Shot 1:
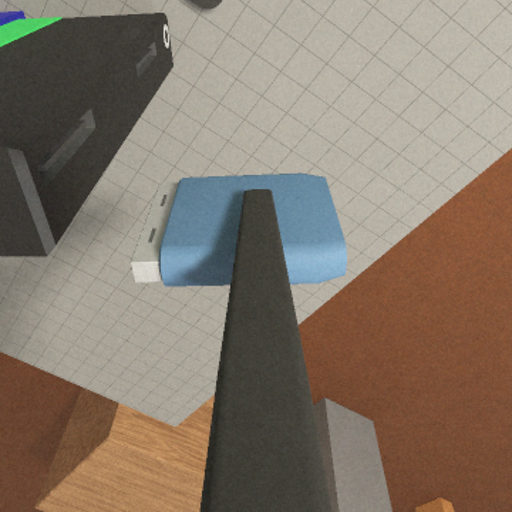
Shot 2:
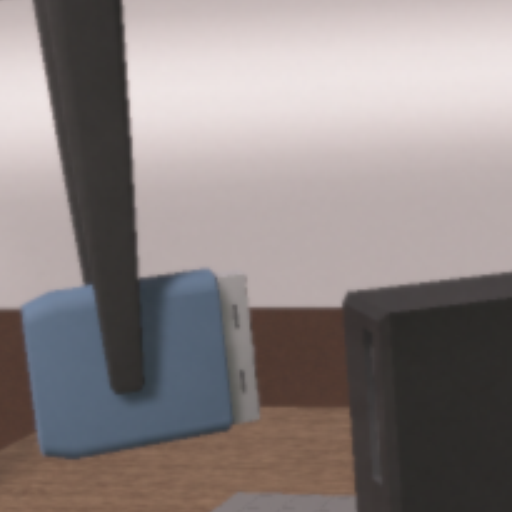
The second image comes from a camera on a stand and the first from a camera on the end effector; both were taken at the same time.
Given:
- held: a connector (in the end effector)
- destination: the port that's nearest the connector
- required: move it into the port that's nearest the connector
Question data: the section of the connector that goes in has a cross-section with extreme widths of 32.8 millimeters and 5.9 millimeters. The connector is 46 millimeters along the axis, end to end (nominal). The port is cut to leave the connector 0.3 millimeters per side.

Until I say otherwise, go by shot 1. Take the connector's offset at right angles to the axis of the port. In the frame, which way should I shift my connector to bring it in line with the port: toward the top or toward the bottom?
top

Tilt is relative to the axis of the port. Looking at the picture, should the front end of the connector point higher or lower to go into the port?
higher

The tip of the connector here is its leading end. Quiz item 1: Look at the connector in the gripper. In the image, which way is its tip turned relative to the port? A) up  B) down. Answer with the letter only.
B

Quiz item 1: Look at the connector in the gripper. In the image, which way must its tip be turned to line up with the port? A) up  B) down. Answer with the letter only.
A

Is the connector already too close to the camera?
Yes
